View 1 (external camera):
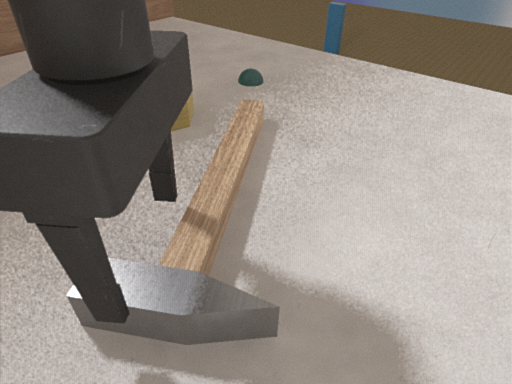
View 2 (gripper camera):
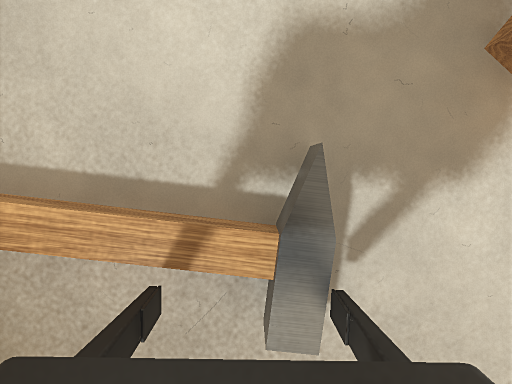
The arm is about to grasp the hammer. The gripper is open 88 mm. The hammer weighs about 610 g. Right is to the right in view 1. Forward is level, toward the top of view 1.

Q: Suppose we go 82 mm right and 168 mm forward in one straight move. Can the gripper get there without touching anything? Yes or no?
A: No
